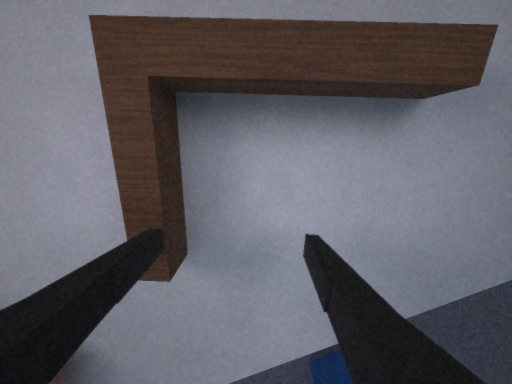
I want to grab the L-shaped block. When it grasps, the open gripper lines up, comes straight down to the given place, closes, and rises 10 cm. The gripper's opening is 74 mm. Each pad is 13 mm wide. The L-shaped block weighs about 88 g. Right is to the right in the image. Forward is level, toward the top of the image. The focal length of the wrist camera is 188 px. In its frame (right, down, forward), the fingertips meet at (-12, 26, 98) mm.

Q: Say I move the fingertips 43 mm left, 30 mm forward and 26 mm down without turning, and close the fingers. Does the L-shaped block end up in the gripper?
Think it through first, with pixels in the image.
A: Open fingertips: (108, 173) and (227, 177)
Their height above the table: 2 mm
Way in: clear.
The fingers overlap it by 25 mm from their tips.
Width at the pads: 20 mm
Once gripped, the pads press on it head-on.
Weight: about 88 g
Center of mass: (227, 118), 53 mm horizontally from the middle of where it's gripped
The pads can hold that.
Answer: Yes.

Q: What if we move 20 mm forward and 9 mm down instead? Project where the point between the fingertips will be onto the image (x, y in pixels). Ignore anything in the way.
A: (234, 201)

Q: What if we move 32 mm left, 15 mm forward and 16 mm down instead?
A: (182, 204)
